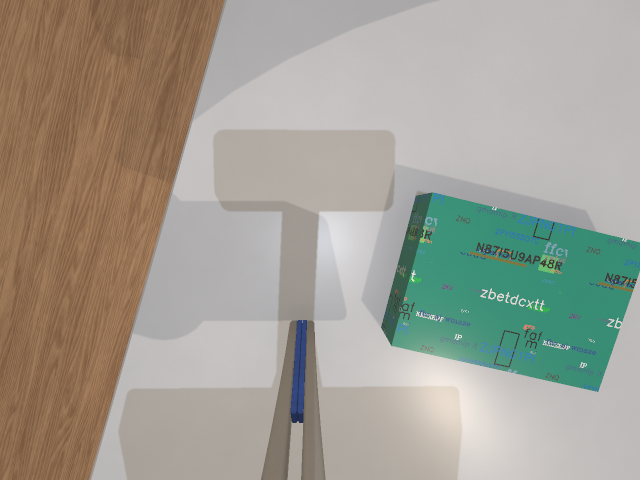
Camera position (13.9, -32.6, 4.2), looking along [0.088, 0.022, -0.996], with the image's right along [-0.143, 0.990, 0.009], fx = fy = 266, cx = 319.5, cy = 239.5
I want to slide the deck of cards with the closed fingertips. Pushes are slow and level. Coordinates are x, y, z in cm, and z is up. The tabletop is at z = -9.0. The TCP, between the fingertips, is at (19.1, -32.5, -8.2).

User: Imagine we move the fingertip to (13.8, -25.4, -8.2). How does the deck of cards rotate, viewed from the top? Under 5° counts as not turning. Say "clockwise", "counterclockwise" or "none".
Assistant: clockwise

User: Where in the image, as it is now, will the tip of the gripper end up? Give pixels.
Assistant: (468, 236)

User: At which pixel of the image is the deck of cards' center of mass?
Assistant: (503, 289)

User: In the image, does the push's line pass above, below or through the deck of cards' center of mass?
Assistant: Above it

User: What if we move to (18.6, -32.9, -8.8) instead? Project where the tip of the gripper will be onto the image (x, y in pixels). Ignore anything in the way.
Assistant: (296, 308)
